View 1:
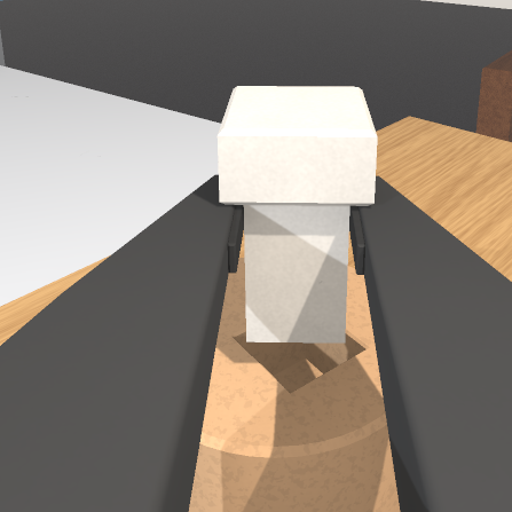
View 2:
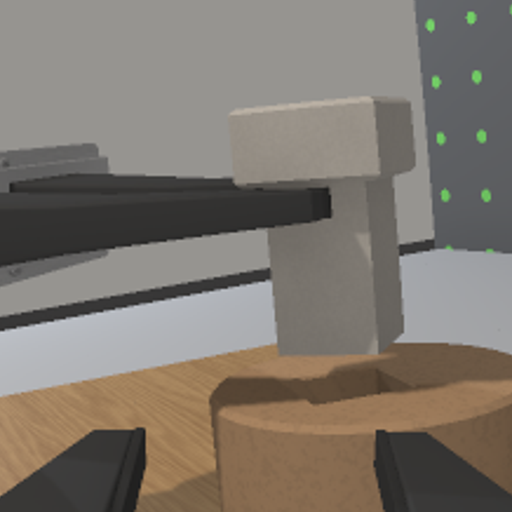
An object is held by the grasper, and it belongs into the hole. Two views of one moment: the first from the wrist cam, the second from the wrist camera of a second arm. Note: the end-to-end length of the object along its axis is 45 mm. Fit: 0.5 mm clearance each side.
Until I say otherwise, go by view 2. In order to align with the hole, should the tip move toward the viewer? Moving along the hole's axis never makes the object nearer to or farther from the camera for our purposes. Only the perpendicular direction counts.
Yes

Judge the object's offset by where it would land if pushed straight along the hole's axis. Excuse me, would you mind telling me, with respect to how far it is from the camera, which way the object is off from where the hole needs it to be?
Too far from the camera

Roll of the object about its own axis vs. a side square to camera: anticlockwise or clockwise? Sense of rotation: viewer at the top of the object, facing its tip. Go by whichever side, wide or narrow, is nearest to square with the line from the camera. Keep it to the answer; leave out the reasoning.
Clockwise

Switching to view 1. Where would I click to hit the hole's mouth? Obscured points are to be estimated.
(299, 341)

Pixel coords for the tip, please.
(295, 311)

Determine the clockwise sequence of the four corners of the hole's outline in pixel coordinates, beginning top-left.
(233, 335), (306, 300), (366, 347), (290, 390)

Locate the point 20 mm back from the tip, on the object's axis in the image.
(296, 226)

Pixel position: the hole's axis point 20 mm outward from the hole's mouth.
(299, 259)

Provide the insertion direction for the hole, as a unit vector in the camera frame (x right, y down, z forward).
[0.00, 0.95, 0.30]

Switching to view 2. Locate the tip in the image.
(343, 343)

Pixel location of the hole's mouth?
(347, 383)

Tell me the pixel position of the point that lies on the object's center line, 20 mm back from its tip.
(335, 238)

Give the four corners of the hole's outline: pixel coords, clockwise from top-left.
(281, 381), (375, 365), (417, 386), (315, 404)

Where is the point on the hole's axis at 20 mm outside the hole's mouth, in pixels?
(339, 280)

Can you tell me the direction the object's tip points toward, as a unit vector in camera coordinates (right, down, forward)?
[0.09, 0.98, 0.17]

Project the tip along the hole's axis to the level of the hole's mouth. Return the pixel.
(346, 382)

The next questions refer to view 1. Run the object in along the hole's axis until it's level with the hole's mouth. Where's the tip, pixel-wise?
(295, 342)

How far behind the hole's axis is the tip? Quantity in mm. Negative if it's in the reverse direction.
-0.5
